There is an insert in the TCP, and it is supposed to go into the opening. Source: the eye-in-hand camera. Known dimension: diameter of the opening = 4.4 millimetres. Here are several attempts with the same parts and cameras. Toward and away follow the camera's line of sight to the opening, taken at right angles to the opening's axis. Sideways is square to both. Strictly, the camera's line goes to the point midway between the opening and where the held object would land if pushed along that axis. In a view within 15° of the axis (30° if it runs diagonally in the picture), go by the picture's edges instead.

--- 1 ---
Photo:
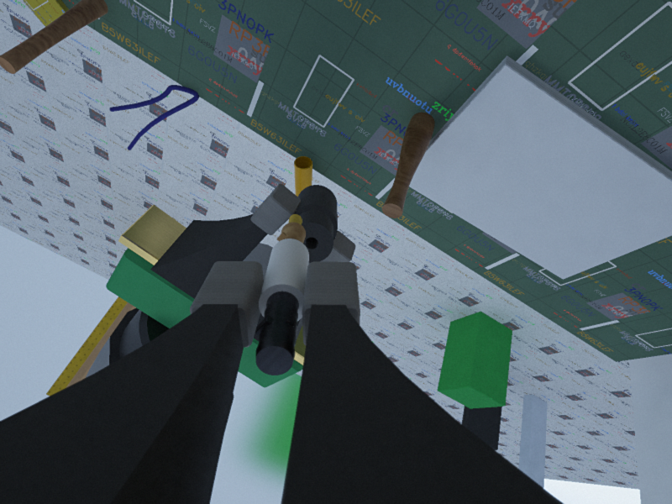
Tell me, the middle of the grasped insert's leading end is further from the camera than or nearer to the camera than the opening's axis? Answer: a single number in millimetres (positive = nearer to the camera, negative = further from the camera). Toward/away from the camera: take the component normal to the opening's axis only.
7.9
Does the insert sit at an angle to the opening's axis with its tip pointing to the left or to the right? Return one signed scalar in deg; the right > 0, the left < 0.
-2.2
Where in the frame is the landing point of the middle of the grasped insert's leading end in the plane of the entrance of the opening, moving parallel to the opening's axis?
(296, 217)
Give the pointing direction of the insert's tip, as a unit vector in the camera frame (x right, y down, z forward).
[-0.04, -0.42, 0.91]

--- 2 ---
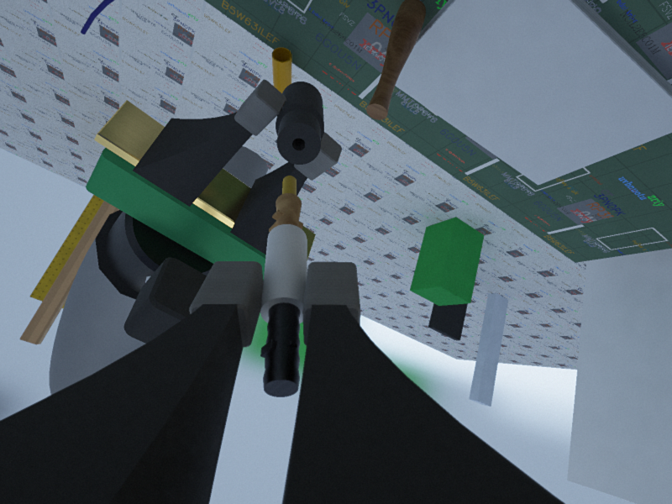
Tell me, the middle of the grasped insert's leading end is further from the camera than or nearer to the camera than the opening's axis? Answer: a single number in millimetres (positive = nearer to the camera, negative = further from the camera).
-3.9
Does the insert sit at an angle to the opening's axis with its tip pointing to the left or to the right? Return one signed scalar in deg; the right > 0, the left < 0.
-1.5
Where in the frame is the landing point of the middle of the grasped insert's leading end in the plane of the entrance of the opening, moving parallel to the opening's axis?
(292, 154)
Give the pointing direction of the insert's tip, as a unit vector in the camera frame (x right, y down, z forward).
[-0.06, -0.67, 0.74]

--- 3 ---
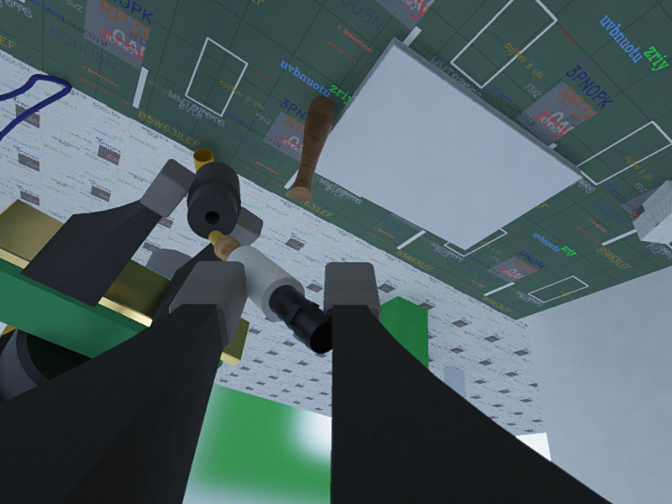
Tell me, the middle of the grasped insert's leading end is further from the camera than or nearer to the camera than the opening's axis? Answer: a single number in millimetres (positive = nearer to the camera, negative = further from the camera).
-5.2
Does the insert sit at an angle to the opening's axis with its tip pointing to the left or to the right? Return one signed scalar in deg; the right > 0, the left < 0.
-16.6
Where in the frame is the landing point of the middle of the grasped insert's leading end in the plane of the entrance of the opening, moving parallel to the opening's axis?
(215, 234)
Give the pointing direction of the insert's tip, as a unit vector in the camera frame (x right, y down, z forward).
[-0.53, -0.29, 0.80]

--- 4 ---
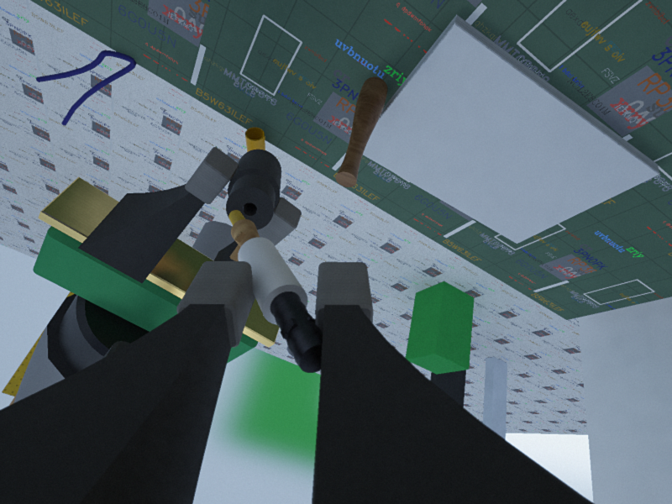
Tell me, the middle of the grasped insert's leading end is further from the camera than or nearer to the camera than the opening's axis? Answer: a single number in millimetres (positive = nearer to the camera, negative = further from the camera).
-2.8
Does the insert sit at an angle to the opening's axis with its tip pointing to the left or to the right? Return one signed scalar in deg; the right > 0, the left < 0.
-17.4
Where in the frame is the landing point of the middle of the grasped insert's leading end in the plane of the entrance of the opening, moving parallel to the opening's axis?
(236, 213)
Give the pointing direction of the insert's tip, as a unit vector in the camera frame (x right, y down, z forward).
[-0.41, -0.43, 0.80]

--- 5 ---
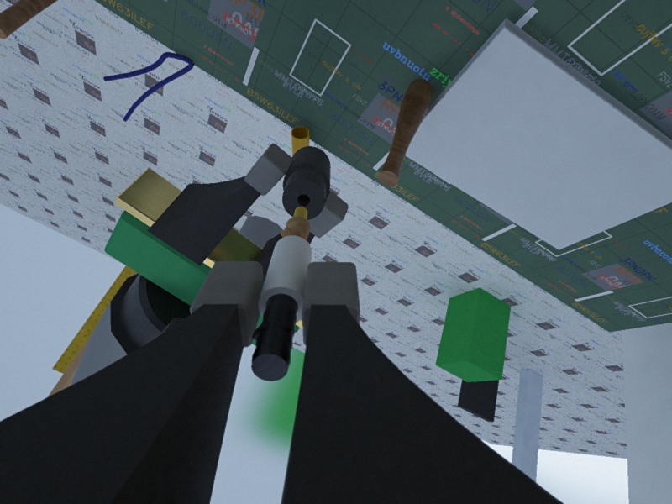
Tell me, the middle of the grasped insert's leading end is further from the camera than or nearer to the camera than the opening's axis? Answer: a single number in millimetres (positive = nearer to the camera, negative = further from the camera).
0.0
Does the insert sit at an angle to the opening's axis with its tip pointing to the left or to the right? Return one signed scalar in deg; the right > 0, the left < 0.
0.0
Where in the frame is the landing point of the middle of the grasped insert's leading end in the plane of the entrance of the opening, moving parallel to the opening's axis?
(303, 200)
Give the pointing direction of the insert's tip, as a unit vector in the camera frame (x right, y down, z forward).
[0.00, -0.47, 0.88]

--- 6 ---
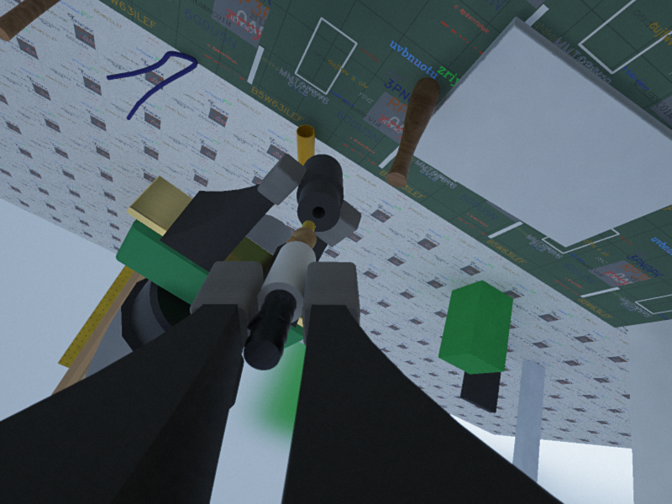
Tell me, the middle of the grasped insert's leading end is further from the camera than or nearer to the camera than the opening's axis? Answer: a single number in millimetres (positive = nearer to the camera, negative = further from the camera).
-1.4
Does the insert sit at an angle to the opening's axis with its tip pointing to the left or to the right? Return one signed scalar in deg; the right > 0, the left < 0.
3.9
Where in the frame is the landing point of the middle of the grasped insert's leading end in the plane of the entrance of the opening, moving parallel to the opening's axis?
(310, 215)
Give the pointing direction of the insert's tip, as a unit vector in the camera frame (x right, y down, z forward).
[0.05, -0.37, 0.93]

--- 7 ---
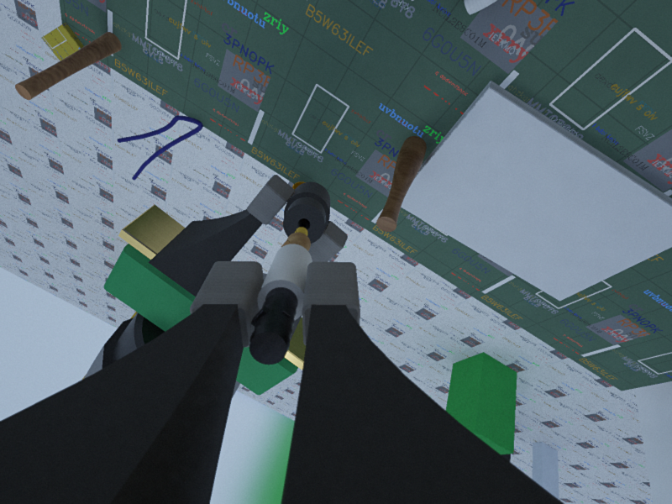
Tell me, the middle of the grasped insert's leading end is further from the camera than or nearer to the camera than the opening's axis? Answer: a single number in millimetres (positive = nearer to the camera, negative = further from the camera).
0.0
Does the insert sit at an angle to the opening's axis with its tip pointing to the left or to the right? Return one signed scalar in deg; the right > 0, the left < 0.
-0.1
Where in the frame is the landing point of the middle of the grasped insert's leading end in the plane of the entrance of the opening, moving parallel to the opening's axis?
(304, 224)
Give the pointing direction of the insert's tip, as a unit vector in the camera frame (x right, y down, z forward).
[0.00, -0.32, 0.95]

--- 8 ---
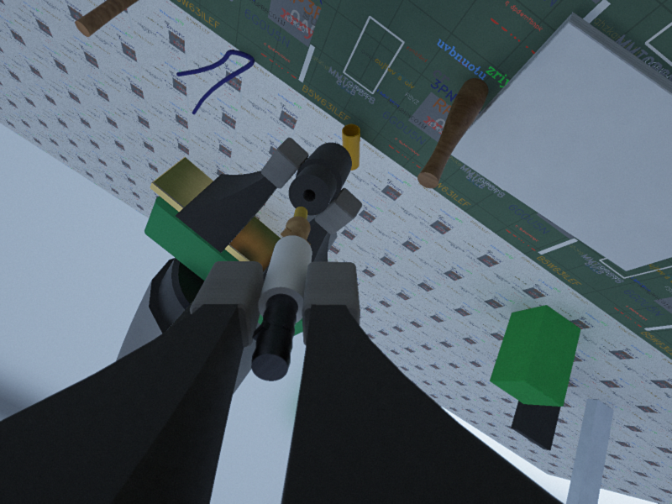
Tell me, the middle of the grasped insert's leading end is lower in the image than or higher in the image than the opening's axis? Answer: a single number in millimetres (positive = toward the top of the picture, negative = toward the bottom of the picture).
-1.5
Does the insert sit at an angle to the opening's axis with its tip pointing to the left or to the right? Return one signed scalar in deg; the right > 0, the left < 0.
-10.2
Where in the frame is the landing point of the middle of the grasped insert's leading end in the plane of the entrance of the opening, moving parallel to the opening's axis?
(309, 199)
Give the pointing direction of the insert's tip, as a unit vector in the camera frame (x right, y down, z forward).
[0.00, -0.47, 0.88]
